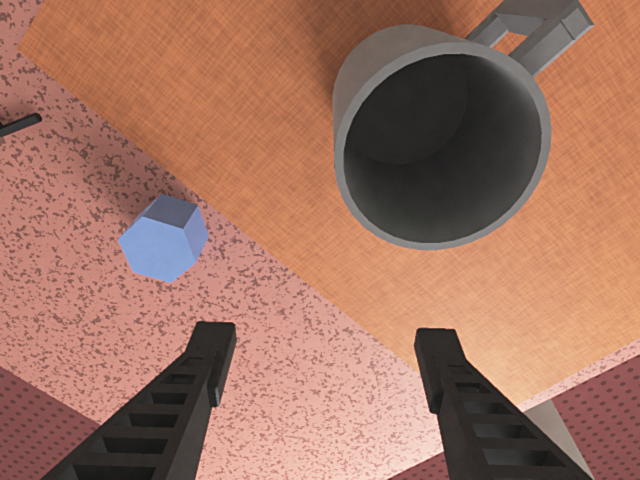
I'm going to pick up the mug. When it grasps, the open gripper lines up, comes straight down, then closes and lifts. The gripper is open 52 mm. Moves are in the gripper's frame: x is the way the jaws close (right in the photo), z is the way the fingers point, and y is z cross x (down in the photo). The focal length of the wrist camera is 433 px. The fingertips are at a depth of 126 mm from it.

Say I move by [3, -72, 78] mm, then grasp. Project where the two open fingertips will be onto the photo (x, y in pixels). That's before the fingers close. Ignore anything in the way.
[270, 39] and [412, 43]

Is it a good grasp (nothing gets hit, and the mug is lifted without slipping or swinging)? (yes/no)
no

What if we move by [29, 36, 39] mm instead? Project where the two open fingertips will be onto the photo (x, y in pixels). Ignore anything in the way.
[332, 336] and [458, 340]

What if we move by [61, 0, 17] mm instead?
[434, 302] and [594, 307]

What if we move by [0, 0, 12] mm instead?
[243, 306] and [408, 311]

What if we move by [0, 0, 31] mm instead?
[252, 272] and [399, 276]
